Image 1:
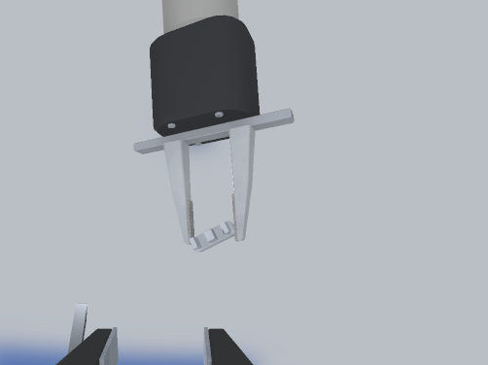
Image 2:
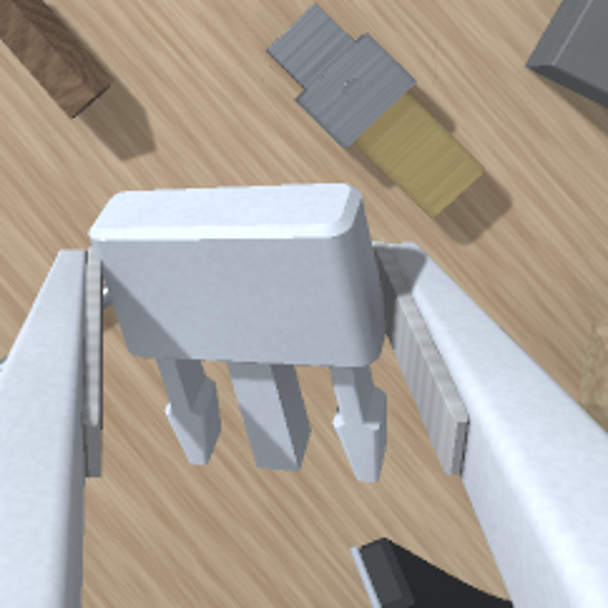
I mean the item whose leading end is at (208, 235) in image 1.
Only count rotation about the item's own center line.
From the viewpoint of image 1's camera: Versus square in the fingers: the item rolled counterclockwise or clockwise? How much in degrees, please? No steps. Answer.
22 degrees counterclockwise
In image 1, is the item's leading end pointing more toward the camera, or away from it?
Toward
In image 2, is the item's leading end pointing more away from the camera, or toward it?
Away
